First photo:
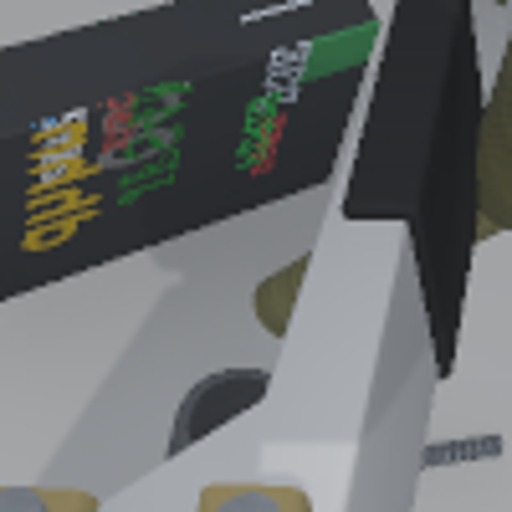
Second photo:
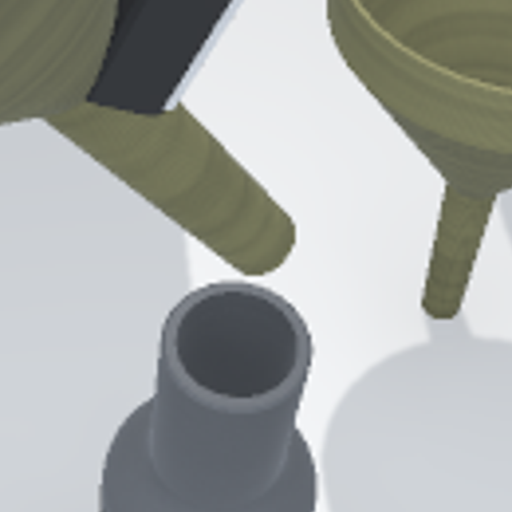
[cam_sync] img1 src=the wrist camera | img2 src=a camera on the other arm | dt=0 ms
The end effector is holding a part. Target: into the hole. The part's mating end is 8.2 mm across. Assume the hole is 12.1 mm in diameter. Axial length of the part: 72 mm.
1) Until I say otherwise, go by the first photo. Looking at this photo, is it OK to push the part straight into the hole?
No. Tilt the part's rear end 34° to the left and 3° nearer to the camera, pivoting on its tip. Shift the part 2 mm nearer to the camera. Then guide it straight in.
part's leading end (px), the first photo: (277, 307)
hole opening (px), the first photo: (242, 424)
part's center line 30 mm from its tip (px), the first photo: (488, 191)
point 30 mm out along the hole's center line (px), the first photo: (287, 269)
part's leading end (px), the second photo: (261, 241)
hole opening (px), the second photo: (237, 343)
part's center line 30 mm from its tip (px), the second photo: (69, 68)
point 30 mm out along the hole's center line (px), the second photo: (272, 160)
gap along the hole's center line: 21 mm
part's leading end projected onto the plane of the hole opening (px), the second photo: (238, 359)
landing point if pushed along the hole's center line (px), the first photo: (247, 410)
